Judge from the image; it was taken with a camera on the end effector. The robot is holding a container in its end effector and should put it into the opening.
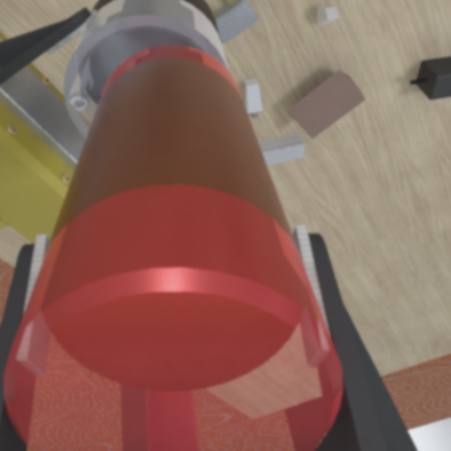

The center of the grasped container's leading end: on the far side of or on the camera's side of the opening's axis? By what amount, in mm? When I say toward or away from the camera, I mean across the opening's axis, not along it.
camera's side, 0.9 mm
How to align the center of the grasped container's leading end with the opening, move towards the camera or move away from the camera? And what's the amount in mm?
away, 0.9 mm
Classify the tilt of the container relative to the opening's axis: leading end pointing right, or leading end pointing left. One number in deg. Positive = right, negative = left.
0
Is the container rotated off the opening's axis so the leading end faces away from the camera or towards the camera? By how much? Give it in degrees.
away, 6 deg
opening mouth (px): [147, 95]
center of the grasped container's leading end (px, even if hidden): [171, 111]
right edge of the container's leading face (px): [235, 114]
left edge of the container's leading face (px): [106, 109]
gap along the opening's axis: 13.4 mm
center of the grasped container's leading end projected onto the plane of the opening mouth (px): [171, 94]
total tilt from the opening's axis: 6 deg
